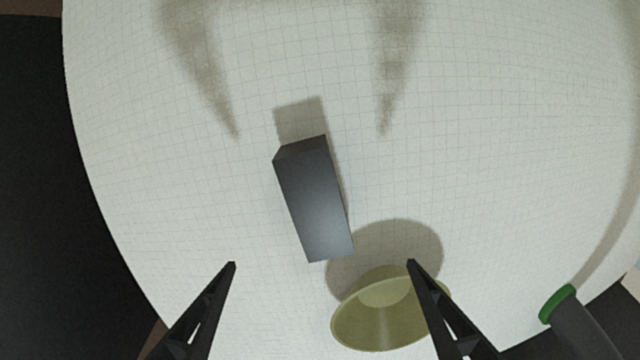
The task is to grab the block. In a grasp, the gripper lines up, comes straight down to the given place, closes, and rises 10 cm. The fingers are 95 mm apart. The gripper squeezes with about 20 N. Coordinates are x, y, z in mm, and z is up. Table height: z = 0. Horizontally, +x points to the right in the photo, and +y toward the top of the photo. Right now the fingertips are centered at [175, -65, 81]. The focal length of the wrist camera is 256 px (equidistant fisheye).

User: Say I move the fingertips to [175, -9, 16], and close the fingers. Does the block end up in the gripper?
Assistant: No

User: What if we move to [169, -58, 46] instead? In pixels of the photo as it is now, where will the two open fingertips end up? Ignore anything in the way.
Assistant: [240, 222] and [384, 221]

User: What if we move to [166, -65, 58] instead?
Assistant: [232, 240] and [382, 239]

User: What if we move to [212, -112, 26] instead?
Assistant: [308, 266] and [419, 260]

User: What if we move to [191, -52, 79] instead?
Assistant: [261, 244] and [435, 238]

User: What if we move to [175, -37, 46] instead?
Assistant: [244, 193] and [396, 191]

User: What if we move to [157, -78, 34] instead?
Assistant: [233, 236] and [361, 236]

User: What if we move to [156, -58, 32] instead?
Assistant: [228, 211] and [362, 210]

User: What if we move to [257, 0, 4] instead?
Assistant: [368, 122] and [477, 127]
